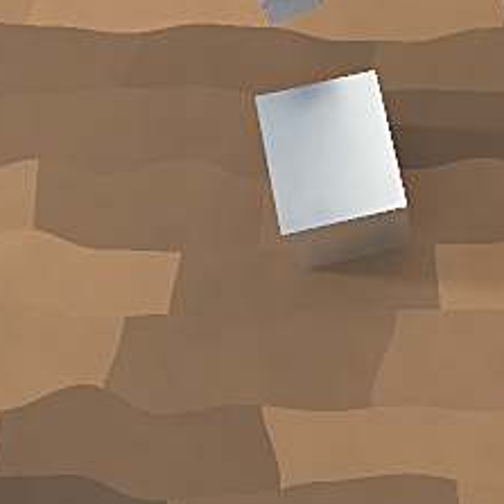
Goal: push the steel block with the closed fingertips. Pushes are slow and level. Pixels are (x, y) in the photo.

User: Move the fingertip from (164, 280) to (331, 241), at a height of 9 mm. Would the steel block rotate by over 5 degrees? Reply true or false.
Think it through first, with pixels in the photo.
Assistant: In the photo, it goes mostly right.
The center of mass is at (337, 174). Projected to the push's height, it's at (342, 188).
The push's line passes below the center of mass.
Pushing right, below the center of mass, turns it counterclockwise.
Answer: true
